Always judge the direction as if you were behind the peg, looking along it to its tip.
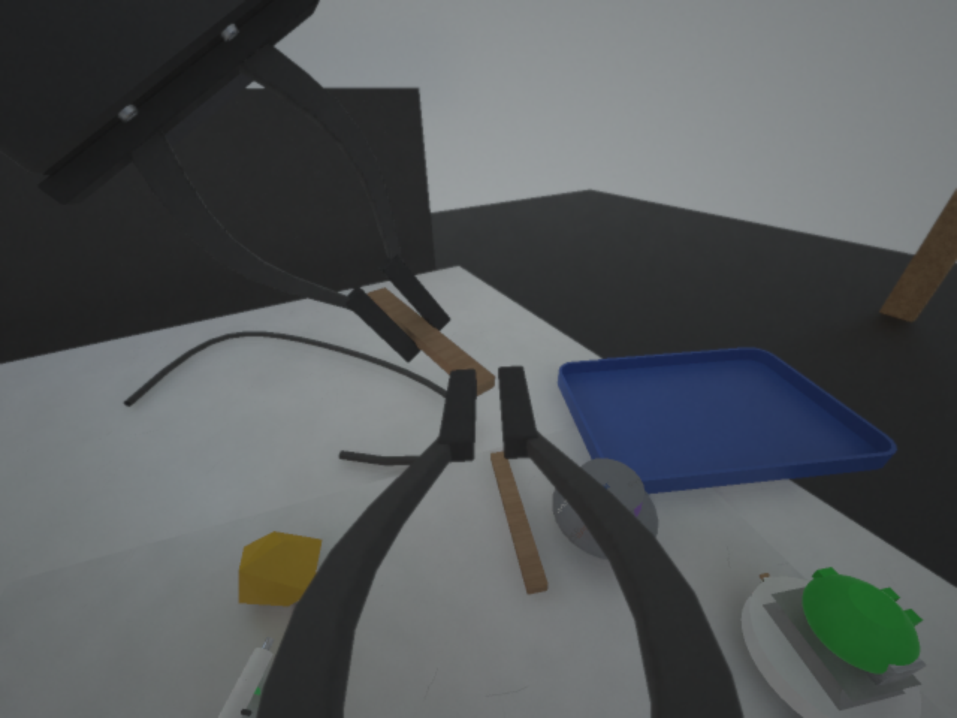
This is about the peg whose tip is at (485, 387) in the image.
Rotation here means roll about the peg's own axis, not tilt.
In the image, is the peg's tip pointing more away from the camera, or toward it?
Toward
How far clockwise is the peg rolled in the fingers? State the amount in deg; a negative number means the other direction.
-31.0
